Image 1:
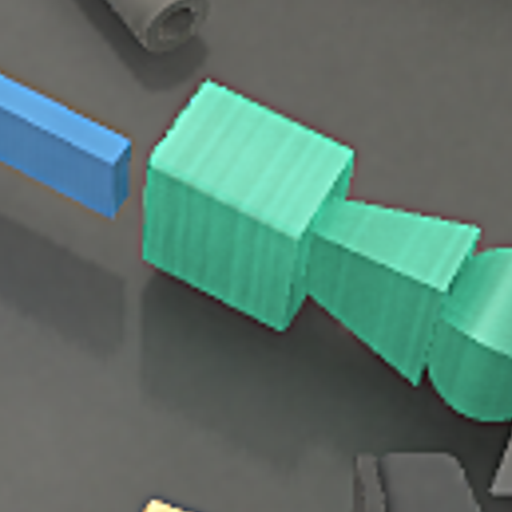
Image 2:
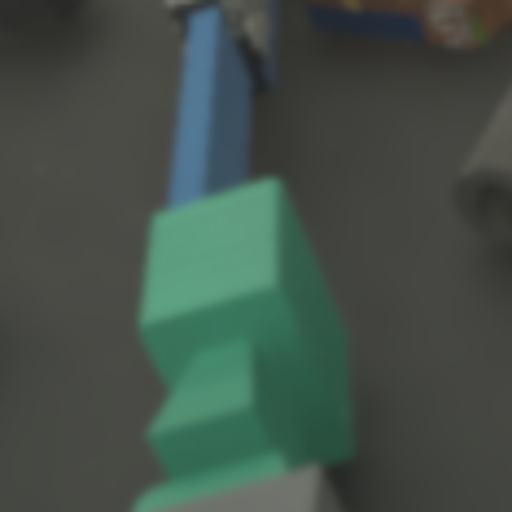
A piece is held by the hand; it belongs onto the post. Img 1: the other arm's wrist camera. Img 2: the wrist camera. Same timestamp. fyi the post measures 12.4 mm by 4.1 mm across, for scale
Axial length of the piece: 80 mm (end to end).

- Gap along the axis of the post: 4.4 mm
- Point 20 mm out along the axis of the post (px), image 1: (262, 254)
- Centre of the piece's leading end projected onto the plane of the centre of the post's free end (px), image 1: (143, 155)
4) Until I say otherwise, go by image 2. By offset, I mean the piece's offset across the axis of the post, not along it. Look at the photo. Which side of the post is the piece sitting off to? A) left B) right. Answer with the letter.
B
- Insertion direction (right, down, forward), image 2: [0.00, -0.55, 0.83]
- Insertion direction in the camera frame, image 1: [-0.85, -0.41, 0.32]
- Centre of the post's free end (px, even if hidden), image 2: (204, 262)
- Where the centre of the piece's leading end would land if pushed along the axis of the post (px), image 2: (253, 256)
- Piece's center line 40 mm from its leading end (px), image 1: (465, 318)
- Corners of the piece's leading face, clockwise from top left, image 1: (207, 75), (197, 178), (140, 261), (146, 161)
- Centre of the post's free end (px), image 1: (120, 180)
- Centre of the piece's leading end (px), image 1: (173, 170)
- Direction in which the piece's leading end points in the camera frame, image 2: [-0.01, -0.55, 0.84]
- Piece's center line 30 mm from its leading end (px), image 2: (247, 457)
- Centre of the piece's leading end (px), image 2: (252, 278)
